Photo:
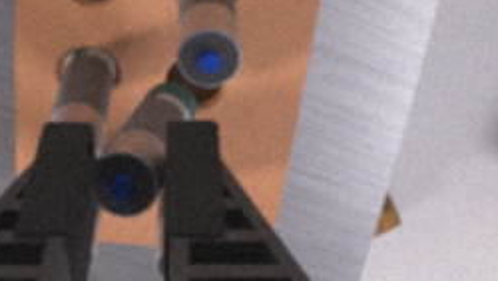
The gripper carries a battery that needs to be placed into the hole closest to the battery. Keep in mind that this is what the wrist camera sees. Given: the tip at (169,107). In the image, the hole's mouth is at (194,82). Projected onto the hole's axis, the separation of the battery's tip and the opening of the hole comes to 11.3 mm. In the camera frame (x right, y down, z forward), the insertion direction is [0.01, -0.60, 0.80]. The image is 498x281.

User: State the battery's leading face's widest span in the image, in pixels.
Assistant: 52 px
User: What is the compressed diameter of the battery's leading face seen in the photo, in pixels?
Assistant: 49 px
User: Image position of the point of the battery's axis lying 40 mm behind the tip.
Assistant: (128,176)
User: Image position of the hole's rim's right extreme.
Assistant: (223,83)
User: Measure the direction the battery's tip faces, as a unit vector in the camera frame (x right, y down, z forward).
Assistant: [0.14, -0.38, 0.91]
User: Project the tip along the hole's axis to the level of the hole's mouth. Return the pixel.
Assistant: (170,80)
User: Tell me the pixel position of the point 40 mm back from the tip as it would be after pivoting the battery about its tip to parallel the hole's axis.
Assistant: (165,236)
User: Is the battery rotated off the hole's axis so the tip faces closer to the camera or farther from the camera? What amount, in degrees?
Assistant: farther, 15°
